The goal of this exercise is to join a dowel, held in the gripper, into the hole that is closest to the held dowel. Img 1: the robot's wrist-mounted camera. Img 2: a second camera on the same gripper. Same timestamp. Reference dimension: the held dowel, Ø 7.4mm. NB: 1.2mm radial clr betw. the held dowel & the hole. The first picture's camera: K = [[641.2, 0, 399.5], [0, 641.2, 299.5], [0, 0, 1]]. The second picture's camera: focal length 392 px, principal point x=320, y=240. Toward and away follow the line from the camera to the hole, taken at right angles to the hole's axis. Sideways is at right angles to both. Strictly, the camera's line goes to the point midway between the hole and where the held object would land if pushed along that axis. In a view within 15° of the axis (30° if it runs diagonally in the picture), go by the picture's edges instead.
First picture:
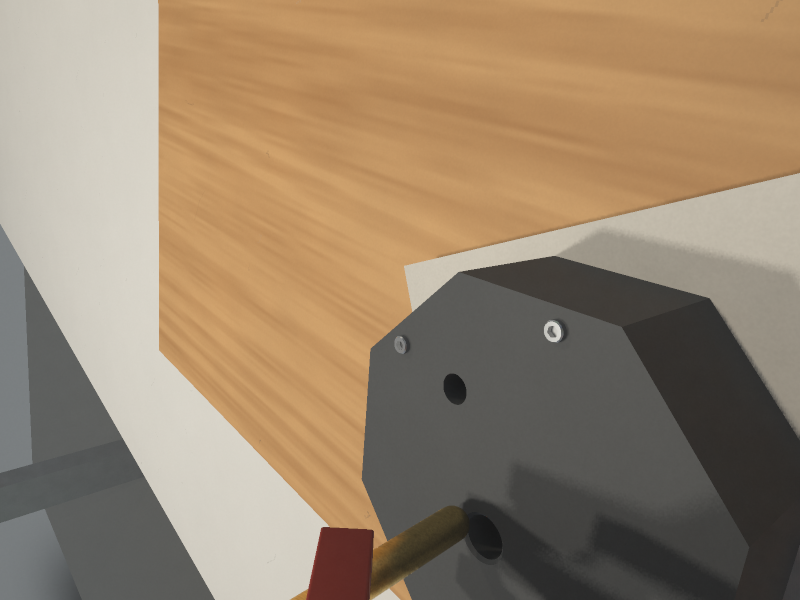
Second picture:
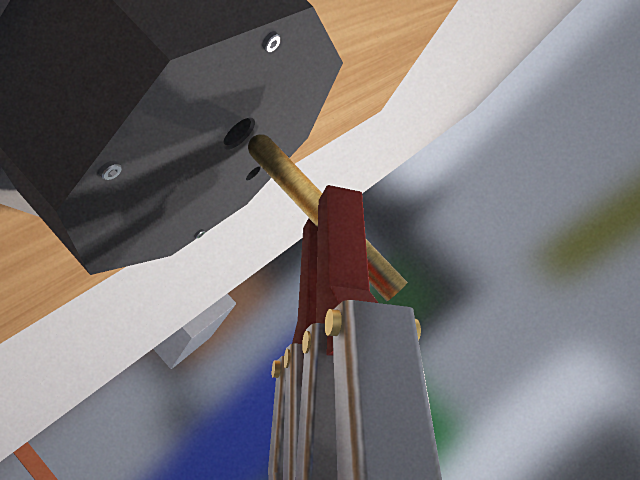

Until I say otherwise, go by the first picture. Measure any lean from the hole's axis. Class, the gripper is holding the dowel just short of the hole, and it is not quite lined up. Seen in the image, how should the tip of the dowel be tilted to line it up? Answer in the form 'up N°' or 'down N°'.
down 3°

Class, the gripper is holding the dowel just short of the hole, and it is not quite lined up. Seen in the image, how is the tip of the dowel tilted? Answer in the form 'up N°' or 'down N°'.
up 3°
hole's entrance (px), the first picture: x=482, y=538
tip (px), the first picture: x=463, y=516
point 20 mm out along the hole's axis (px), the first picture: x=412, y=578
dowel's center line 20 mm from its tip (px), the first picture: x=394, y=560
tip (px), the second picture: x=252, y=138
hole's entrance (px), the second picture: x=239, y=133
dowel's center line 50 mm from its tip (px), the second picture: x=375, y=269
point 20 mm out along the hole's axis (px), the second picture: x=289, y=186
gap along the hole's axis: 1.5 mm
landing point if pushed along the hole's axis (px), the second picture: x=249, y=135
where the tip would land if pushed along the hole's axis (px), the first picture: x=468, y=514
